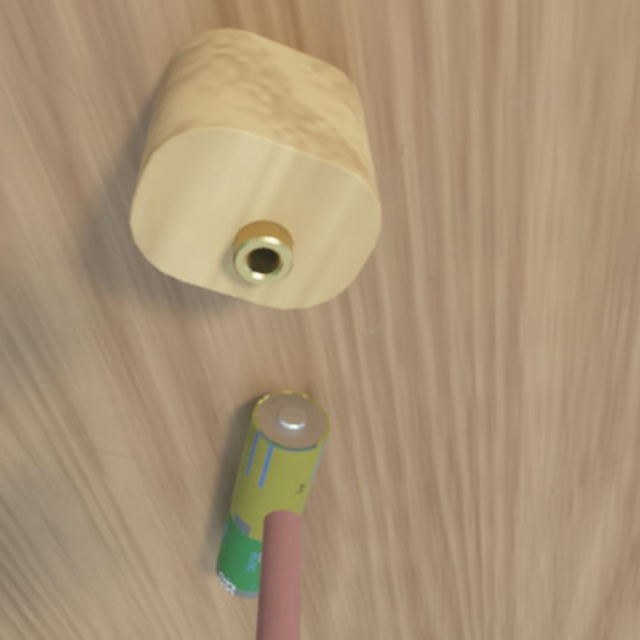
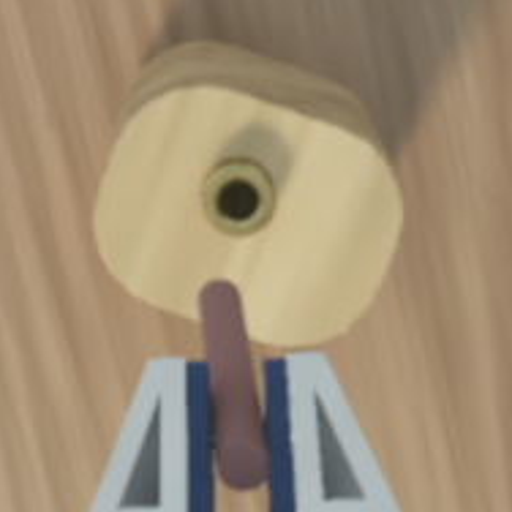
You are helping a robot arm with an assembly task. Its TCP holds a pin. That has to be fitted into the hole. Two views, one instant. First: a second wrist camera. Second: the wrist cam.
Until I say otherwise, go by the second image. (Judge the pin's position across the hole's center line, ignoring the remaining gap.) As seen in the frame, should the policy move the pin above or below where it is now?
Below

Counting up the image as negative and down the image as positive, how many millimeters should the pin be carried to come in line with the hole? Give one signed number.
+1.2 mm

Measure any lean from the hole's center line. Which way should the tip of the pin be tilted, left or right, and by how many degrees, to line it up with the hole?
Right, 2.8 degrees

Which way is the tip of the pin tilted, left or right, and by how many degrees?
Left, 2.8 degrees

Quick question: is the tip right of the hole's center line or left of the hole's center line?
Left

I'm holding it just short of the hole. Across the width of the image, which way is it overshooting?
To the left.

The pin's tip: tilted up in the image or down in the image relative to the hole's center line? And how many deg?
Up, 4.6 deg

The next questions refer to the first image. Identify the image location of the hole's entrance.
(263, 263)

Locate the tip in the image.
(282, 522)

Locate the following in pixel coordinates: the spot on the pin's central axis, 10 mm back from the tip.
(279, 604)

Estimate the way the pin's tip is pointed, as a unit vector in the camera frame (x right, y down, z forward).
[0.05, -0.59, 0.81]

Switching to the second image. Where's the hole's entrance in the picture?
(238, 202)

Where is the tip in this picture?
(219, 299)

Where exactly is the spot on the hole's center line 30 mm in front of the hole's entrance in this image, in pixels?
(242, 271)

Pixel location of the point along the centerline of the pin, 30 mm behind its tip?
(239, 435)

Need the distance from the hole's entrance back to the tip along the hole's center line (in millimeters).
44.0 mm

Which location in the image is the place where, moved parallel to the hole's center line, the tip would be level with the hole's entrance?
(217, 192)

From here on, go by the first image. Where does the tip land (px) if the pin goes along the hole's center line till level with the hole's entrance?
(279, 270)

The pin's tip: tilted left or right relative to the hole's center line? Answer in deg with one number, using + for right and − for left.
+2.6

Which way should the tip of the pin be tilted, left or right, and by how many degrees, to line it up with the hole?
Left, 2.6 degrees

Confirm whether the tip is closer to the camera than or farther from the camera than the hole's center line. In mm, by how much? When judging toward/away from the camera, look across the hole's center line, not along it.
Farther, 1.3 mm
